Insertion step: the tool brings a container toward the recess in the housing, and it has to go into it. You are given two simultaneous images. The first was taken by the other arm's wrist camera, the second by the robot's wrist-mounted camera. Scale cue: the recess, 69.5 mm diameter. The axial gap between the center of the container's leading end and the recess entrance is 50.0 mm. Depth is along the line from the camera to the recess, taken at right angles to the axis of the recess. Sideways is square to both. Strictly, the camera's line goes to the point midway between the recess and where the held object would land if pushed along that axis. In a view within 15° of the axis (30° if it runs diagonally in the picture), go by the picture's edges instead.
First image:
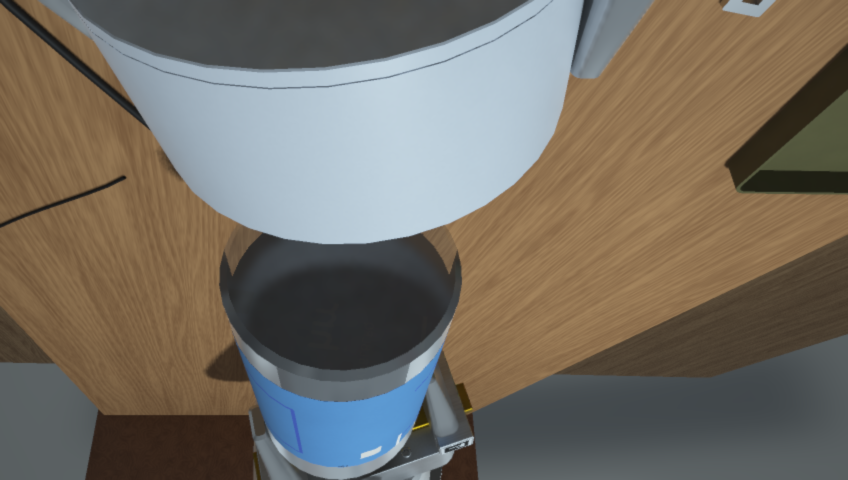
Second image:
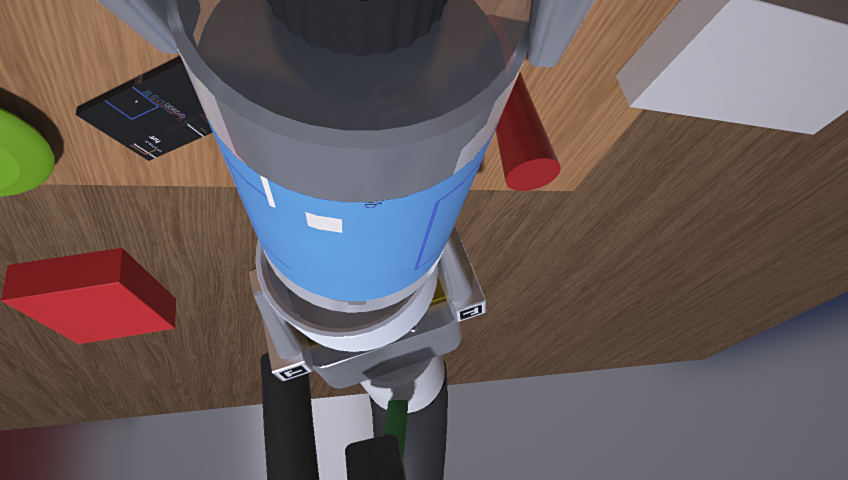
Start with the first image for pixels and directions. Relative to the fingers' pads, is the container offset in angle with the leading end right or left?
right
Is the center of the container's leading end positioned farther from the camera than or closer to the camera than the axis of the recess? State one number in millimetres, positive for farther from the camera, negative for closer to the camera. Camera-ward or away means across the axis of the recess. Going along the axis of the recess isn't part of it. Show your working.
The first image: leading end at [344, 262], recess at [362, 78]
The second image: leading end at [355, 224], recess at [344, 247]
Let g be the gap along the axis, d the offset away from the first image's camera, and s the offset to the right in the first image
s ≈ -13.9 mm
In the first image it looks 44.3 mm out along the axis: 0.76 g - 0.65 d - 0.05 s = 44.3
In the second image it looks 5.1 mm out along the axis: 0.38 g + 0.78 d + 0.5 s = 5.1
Solving: g = 49.8 mm, d = -8.8 mm
Answer: -8.8
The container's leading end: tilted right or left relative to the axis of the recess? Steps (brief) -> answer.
Leading end at [344, 262]
50 mm back along its center line: [343, 341]
If it were straight, that would be at [369, 339]
The difference has a component of 26.1 px left
At about 3.05 px/mm, that's 26.1 / 3.05 = 8.6 mm
Its back end leans asin(8.6 / 50) = 10° that way, so its leading end points right
Answer: right
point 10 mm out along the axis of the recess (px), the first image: [369, 115]
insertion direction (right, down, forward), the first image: [-0.05, -0.55, -0.84]
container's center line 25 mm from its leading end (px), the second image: [355, 193]
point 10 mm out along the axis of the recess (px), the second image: [339, 239]
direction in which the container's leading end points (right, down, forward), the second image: [-0.11, 0.36, 0.93]
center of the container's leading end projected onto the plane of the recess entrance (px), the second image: [375, 267]
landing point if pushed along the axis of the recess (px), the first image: [299, 125]
